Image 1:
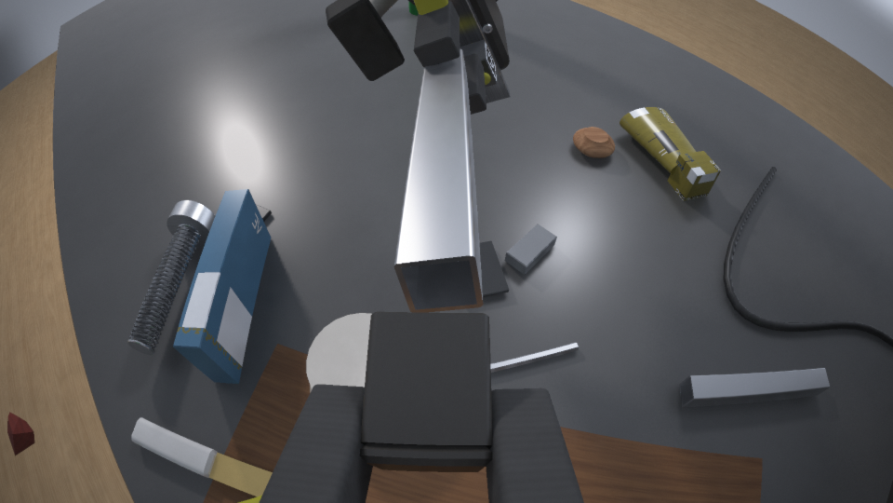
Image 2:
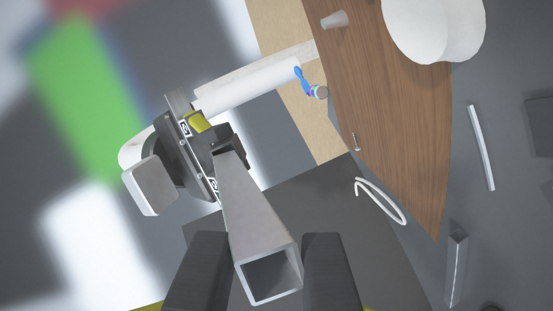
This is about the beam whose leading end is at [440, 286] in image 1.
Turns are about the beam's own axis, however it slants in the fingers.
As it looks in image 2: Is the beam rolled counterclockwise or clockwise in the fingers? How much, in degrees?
Counterclockwise, 15°
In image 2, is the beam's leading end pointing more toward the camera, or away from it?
Away
